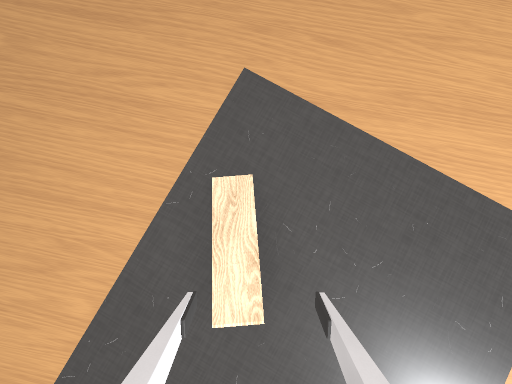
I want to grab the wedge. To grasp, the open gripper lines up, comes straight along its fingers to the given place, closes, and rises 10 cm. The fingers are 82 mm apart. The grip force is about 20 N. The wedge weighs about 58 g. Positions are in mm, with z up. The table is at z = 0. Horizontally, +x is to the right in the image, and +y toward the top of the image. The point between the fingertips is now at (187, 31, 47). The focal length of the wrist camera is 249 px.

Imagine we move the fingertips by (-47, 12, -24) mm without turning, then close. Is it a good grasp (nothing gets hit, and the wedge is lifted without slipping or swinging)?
No
